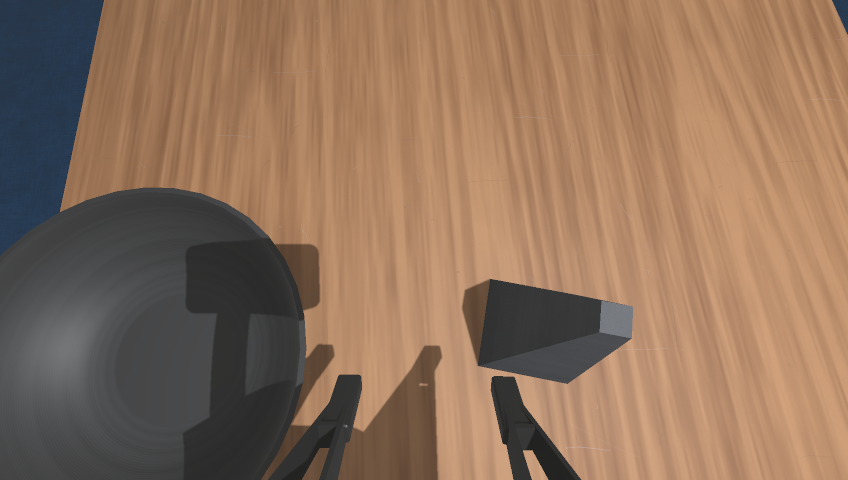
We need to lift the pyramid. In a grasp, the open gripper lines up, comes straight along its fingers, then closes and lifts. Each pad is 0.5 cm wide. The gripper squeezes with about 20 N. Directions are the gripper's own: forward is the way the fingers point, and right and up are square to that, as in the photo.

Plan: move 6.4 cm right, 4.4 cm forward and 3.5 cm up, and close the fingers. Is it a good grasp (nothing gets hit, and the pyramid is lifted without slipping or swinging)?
Yes

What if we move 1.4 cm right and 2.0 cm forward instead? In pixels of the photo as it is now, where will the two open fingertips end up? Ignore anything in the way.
(400, 351) and (514, 352)

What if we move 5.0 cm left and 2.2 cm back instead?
(203, 426) and (353, 428)
